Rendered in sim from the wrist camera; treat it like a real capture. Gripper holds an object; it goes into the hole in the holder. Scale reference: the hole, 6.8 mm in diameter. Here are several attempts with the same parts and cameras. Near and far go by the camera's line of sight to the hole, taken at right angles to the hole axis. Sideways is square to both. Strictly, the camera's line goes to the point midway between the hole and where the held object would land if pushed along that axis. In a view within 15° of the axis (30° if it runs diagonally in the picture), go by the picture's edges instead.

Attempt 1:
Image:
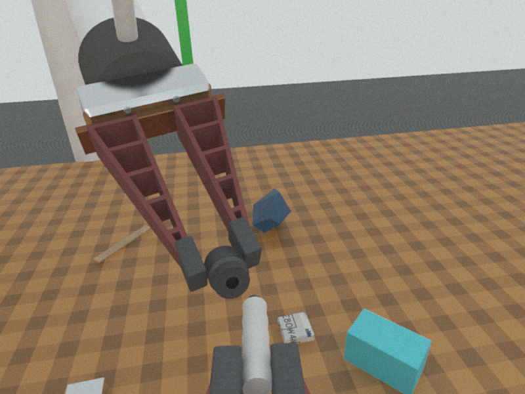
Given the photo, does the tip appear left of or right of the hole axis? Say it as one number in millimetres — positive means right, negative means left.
5.7

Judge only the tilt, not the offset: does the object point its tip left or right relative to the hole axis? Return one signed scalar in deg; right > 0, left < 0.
17

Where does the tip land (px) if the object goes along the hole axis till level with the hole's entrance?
[244, 281]

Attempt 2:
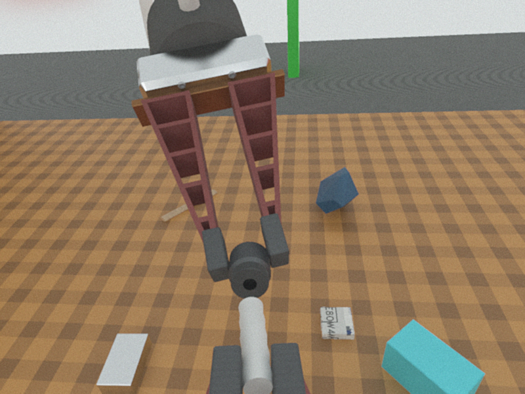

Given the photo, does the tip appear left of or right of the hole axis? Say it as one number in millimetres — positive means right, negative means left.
0.1

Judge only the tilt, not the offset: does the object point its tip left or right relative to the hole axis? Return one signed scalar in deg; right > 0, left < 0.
-3

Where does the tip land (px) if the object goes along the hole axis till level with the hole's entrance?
[250, 287]

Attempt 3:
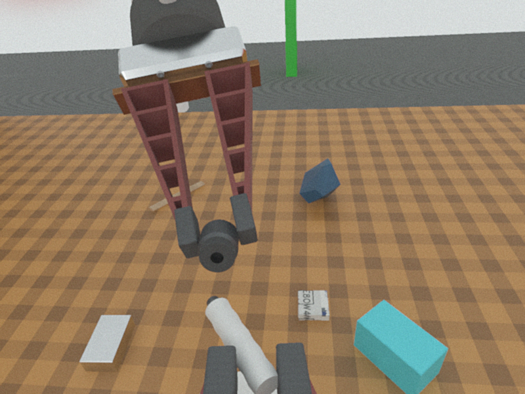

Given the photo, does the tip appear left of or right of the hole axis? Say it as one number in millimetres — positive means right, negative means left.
0.5

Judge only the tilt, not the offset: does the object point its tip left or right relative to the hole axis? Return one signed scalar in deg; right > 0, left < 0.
-29

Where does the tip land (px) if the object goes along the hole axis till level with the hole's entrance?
[217, 264]

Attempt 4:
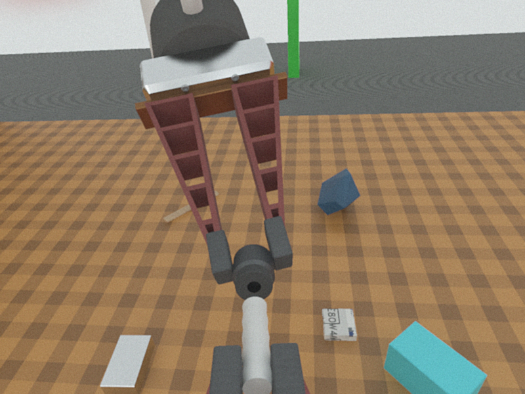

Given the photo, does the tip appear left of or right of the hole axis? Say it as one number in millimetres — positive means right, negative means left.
0.0

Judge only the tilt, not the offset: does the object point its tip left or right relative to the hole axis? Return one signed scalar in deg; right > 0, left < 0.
0

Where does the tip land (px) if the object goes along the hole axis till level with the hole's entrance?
[254, 287]

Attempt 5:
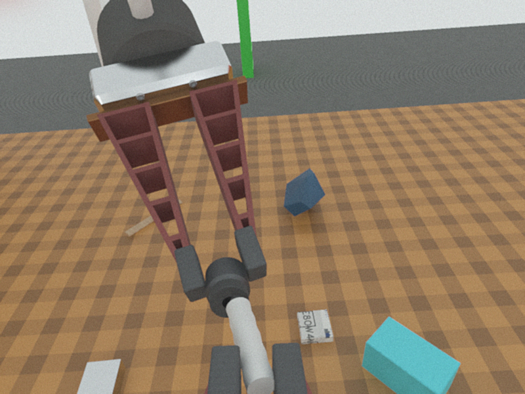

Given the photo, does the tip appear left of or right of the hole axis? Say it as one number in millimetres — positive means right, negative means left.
3.3

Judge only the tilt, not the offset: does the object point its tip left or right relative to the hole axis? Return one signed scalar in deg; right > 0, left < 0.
-5

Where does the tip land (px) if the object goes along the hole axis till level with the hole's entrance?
[235, 297]
